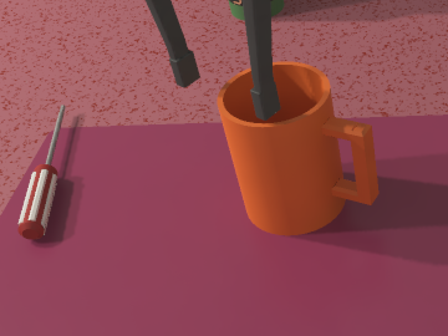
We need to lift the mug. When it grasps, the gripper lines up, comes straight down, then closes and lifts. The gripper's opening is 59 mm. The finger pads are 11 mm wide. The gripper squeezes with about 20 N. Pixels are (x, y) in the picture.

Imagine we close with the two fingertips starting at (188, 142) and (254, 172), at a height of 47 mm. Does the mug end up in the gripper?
No.
